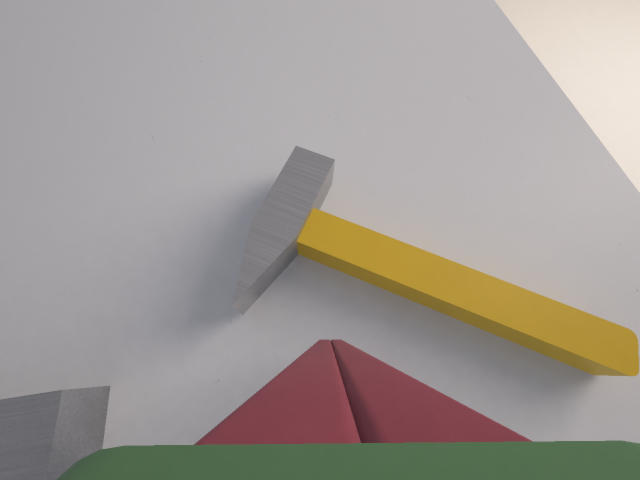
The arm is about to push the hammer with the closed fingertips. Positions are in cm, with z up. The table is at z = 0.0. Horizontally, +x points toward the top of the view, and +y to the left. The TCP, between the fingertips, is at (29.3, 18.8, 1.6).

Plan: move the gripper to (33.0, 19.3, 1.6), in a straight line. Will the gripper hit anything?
No
